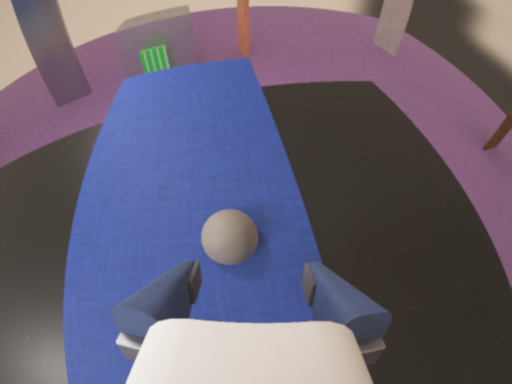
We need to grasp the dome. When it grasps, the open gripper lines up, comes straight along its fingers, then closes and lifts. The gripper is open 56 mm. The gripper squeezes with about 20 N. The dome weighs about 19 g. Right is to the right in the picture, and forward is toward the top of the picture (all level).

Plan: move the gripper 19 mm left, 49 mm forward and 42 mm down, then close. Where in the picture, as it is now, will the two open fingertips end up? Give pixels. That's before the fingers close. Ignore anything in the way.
[193, 223] and [262, 225]

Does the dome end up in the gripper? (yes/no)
no
